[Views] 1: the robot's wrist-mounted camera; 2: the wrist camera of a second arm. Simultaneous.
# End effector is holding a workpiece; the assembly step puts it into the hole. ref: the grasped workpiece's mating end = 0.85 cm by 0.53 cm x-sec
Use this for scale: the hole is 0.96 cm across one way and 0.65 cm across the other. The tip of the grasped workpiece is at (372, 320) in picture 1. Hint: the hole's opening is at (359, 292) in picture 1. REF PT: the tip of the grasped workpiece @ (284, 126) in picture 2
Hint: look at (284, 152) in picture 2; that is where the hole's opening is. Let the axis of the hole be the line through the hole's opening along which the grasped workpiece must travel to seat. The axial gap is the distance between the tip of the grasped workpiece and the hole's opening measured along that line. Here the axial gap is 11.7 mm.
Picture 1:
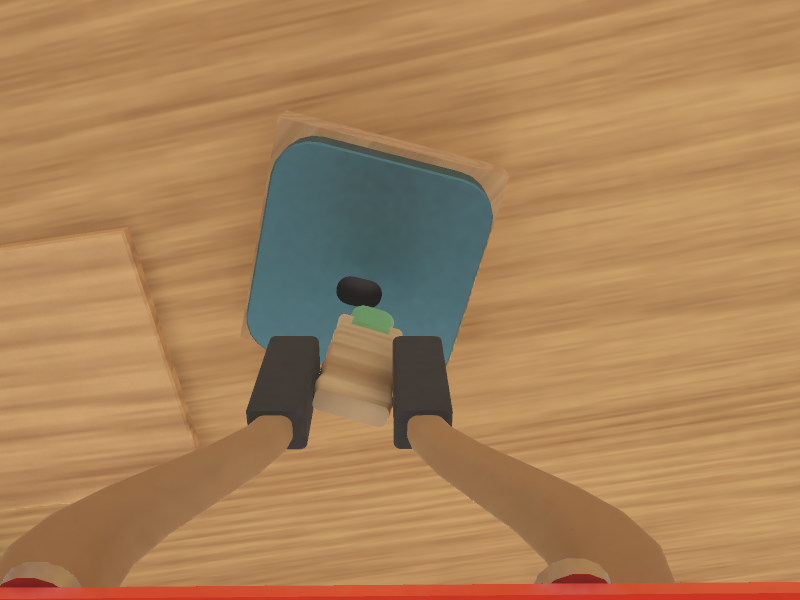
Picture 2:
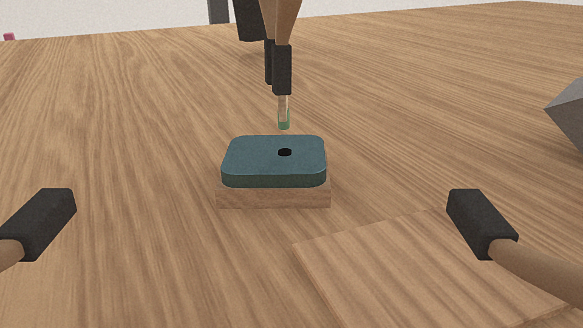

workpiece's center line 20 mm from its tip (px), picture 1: (360, 368)
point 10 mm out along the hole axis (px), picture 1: (355, 312)
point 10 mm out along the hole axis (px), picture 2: (284, 132)
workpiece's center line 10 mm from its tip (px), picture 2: (283, 106)
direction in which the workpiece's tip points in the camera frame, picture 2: [0.04, 0.88, 0.48]
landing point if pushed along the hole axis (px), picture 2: (284, 149)
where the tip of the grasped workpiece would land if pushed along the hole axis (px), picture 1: (375, 296)

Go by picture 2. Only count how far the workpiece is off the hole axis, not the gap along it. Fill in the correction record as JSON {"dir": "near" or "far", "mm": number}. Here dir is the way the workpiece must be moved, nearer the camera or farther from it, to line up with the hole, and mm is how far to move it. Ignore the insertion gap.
{"dir": "near", "mm": 3.5}

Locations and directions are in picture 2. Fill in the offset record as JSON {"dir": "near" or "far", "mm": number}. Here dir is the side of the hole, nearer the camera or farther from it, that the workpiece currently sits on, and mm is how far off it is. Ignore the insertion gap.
{"dir": "far", "mm": 3.5}

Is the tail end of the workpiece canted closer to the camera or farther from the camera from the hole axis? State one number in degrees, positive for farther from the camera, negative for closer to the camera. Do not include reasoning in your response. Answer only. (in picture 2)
-3

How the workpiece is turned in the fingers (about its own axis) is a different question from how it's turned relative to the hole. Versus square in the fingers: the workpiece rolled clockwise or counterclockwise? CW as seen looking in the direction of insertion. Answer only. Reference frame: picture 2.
clockwise

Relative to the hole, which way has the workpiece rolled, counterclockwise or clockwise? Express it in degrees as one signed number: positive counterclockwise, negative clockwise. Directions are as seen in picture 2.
-2
